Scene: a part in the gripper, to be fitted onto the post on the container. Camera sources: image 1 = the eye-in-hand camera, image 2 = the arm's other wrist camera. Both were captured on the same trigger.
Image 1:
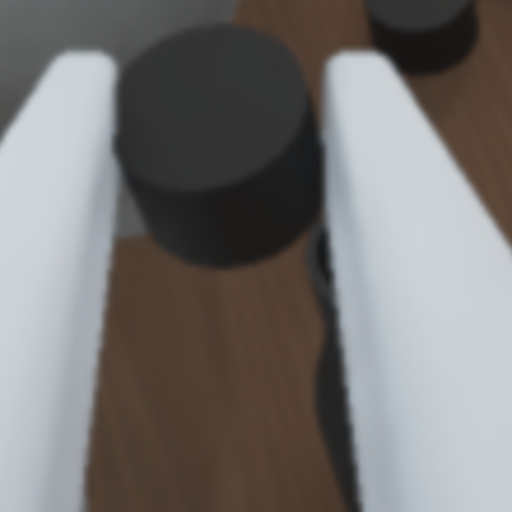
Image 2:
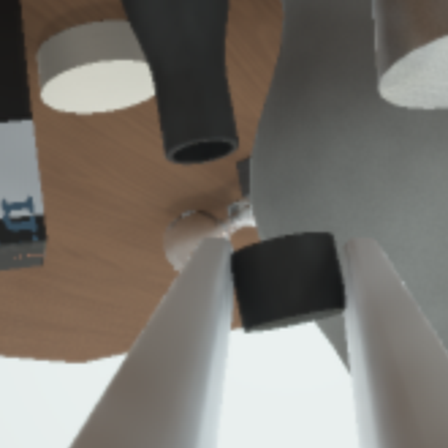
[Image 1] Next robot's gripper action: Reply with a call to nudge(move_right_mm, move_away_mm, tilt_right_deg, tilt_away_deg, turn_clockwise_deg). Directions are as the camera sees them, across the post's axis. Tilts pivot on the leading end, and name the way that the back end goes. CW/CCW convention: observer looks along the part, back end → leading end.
nudge(11.8, 1.7, 1, -3, 0)
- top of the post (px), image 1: (369, 249)
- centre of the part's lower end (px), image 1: (234, 187)
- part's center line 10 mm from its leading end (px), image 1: (213, 128)
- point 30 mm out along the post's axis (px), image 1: (332, 93)
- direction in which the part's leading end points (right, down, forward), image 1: [0.21, 0.60, 0.77]
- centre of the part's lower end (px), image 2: (280, 245)
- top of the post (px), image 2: (202, 152)
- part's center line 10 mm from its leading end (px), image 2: (292, 299)
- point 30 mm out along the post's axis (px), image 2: (229, 306)
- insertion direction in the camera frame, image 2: [-0.19, -0.96, 0.19]
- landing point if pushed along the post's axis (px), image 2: (259, 134)
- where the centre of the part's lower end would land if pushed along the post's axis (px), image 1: (269, 291)

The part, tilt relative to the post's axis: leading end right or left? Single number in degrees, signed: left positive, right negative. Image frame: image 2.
1.2
